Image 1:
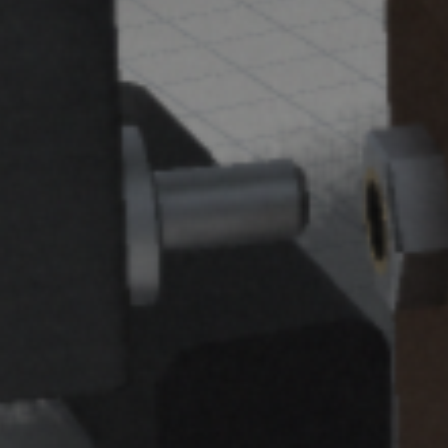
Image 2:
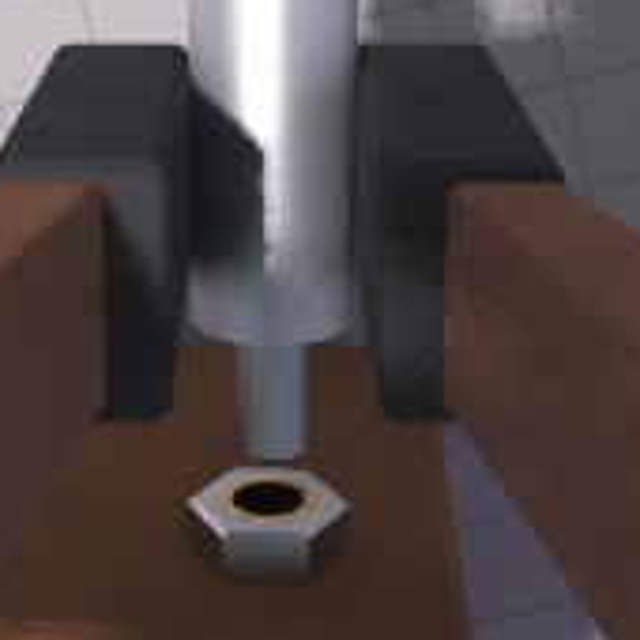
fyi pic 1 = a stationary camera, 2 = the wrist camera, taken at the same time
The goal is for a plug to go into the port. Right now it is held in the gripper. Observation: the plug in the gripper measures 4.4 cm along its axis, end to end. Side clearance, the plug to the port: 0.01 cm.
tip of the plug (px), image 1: (304, 197)
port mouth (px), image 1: (376, 220)
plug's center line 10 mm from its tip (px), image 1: (158, 212)
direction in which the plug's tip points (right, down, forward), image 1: [0.99, -0.11, 0.10]
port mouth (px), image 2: (268, 499)
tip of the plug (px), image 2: (271, 453)
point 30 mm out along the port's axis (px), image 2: (268, 121)
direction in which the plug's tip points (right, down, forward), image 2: [0.00, 0.98, 0.22]
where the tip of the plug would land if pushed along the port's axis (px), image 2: (271, 512)
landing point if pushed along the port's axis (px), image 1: (374, 189)

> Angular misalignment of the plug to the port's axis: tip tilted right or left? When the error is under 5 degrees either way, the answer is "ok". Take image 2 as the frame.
ok

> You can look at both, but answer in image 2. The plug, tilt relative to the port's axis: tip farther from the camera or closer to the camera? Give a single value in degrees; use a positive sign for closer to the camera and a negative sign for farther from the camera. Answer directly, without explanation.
0

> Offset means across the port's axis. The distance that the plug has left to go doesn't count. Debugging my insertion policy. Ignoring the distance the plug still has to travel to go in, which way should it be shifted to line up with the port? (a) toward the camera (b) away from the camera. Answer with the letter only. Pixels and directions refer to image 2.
b

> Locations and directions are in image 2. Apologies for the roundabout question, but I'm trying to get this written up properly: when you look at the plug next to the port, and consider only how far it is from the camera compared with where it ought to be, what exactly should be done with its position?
Move it farther from the camera

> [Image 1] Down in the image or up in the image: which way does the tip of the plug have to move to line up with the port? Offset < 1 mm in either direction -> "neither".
down
